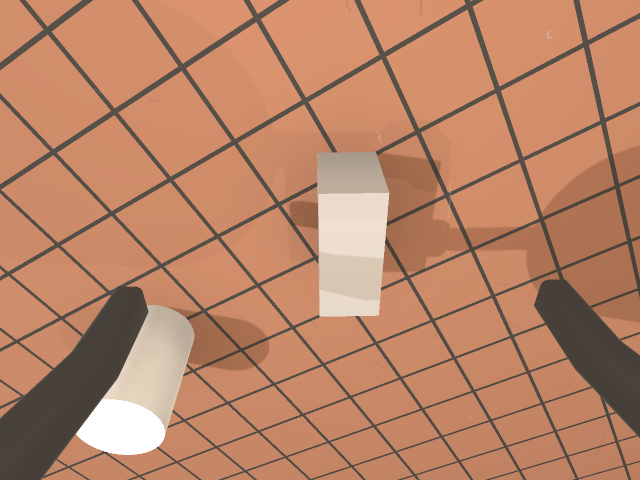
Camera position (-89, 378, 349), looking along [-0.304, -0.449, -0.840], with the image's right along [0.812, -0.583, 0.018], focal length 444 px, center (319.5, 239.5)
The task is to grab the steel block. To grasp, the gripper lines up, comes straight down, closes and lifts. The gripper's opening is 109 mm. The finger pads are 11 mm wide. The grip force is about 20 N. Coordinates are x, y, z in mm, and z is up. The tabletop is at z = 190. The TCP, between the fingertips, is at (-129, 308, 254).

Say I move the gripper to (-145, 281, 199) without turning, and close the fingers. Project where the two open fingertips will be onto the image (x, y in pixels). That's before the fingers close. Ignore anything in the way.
(211, 272) and (470, 268)

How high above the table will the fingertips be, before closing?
9 mm

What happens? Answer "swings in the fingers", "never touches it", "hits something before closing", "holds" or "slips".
holds

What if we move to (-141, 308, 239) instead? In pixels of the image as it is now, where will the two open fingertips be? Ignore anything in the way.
(134, 287) and (483, 282)

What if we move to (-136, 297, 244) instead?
(167, 311) and (516, 305)

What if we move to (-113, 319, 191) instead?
(206, 154) and (496, 150)
